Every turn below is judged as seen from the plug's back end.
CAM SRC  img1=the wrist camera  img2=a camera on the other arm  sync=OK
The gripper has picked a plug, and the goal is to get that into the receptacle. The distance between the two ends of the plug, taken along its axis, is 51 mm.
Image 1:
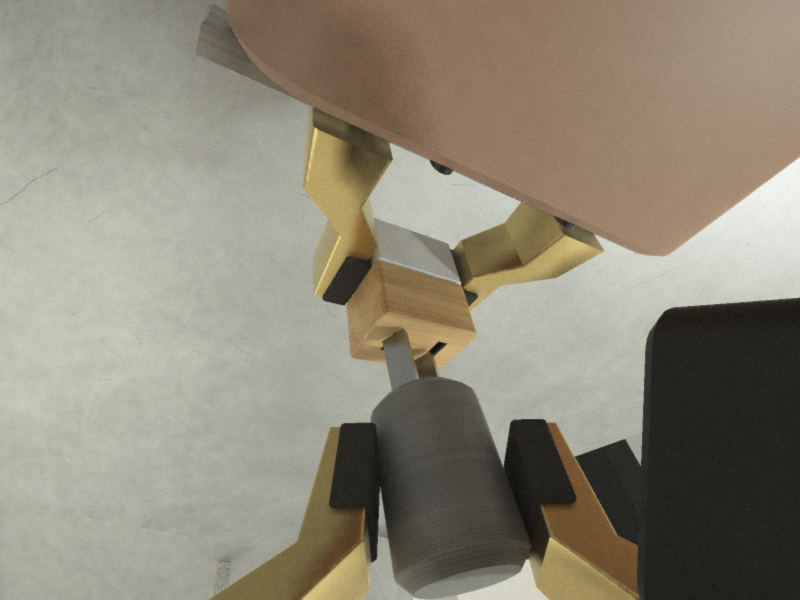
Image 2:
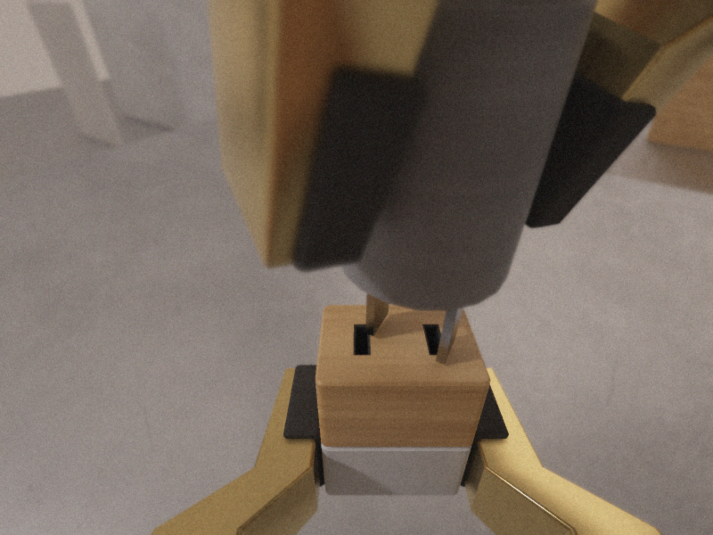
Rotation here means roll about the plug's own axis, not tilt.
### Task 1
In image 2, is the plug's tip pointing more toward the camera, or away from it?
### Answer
Away

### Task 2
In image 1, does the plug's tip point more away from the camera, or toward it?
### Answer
Away

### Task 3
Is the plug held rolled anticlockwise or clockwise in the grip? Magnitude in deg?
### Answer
Anticlockwise, 32 degrees
